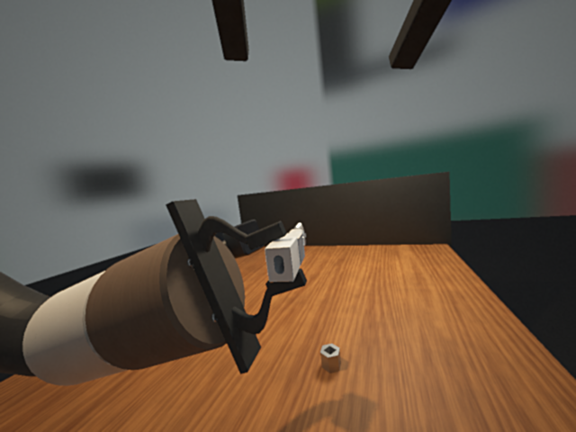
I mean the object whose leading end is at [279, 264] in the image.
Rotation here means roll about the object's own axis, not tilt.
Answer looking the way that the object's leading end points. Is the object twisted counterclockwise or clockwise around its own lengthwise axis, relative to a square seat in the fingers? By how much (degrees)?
18° counterclockwise

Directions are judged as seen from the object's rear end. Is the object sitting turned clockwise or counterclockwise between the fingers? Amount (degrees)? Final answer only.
18° counterclockwise
